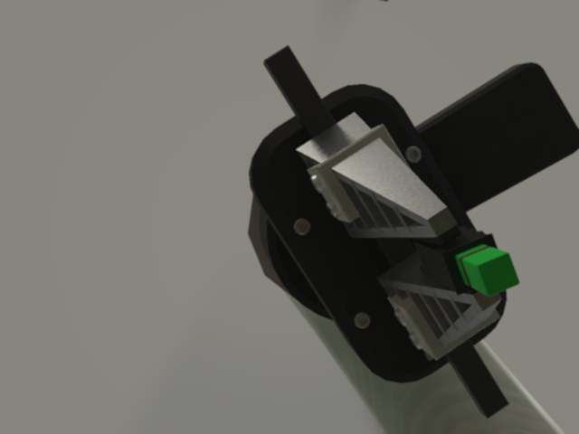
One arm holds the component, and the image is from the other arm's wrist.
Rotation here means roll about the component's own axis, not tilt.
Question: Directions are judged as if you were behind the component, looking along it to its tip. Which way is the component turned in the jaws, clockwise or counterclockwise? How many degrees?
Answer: Counterclockwise, 10°
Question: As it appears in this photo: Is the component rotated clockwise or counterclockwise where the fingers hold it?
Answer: Clockwise
